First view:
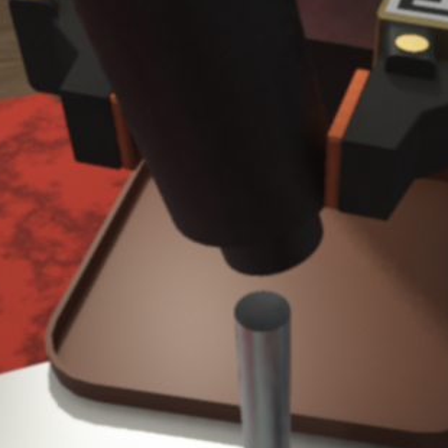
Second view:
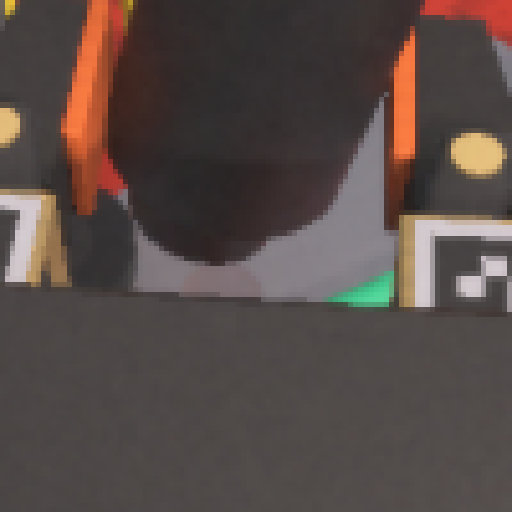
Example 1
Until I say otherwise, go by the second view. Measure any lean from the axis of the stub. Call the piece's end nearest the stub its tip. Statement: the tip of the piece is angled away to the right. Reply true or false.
false
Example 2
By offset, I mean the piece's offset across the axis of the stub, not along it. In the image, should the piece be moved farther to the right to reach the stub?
Yes
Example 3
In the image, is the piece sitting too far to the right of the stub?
No
